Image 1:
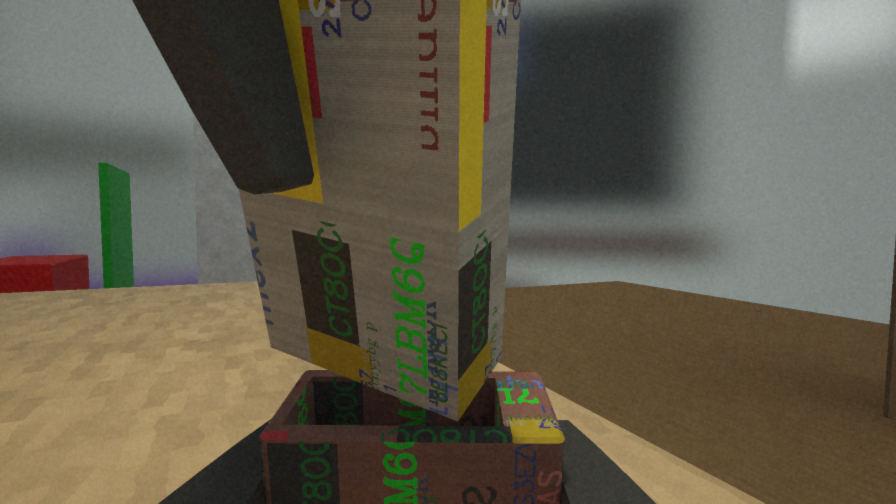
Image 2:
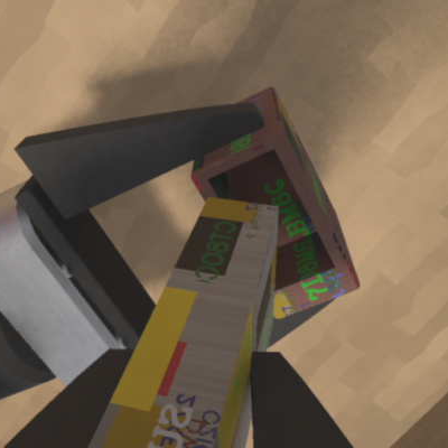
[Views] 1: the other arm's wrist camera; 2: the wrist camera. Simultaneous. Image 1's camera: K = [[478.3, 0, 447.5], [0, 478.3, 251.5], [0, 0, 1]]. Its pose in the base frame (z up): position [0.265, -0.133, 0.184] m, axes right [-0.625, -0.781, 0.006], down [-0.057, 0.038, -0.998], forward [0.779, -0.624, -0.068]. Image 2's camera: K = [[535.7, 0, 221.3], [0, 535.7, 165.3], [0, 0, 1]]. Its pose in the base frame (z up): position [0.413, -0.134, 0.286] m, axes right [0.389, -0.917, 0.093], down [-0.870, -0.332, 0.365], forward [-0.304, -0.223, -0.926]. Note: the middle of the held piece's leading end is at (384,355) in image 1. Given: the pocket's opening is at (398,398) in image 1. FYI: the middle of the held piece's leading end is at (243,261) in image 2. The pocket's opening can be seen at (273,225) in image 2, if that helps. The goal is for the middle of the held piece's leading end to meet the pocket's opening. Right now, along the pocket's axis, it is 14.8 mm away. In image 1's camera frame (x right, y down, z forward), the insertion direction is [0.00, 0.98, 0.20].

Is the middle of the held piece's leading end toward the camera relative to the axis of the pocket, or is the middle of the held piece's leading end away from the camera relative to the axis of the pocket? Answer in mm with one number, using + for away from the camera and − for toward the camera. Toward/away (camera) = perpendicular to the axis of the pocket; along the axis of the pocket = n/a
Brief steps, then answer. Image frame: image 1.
Image 1: tip at (384,355), pocket at (398,398)
Image 2: tip at (243,261), pocket at (273,225)
Let g be the gap along the axis, d the offset away from image 1's camera, and s the offset to the right in image 1
s ≈ -2.8 mm
In image 1 it looks 8.4 mm out along the axis: 0.88 g + 0.48 d + 0.01 s = 8.4
In image 2 it looks -9.8 mm across the axis (right is positive): 0.89 d + 0.46 s = -9.8
Solving: g = 14.8 mm, d = -9.6 mm
=> -9.6
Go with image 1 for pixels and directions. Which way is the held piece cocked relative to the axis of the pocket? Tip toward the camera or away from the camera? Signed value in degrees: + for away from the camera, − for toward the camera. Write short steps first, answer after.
If it were straight, the held piece would be seen about 66° from end-on
It's seen about 52° from end-on
Its back end leans 66 - 52 = 14° toward the camera, so its tip points away from the camera
=> 14
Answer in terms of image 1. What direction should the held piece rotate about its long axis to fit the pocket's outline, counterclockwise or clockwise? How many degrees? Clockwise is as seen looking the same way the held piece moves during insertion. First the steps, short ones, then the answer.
Across its tip, its midline runs from (307,328) to (477,388)
Matched to the pocket, that would run from (282,355) to (486,356)
So it's rolled about 27° clockwise
=> Counterclockwise, 27°
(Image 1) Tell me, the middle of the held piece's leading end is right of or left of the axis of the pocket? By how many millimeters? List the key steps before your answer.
Tip at (384,355), pocket at (398,398)
Gap along the axis ≈ 14.8 mm
Pushed straight in, it lands at (386,422)
Its miss has a component of 13.1 px left
Scale that way ≈ 4.67 px/mm
Offset = 13.1 / 4.67 = 2.8 mm
=> Left, 2.8 mm
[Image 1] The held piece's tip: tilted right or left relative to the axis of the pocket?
Right
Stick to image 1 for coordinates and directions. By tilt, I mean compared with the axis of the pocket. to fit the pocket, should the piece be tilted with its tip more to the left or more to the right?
left
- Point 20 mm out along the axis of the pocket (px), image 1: (397,314)
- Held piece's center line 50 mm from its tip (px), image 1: (364,94)
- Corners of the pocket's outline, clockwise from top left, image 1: (312,376), (495,377), (504,426), (281,424)
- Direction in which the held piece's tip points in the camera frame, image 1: [0.01, 0.90, 0.43]
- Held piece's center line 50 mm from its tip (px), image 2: (191,422)
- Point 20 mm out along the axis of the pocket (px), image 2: (278,263)
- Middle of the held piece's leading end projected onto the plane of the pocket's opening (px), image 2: (242,233)
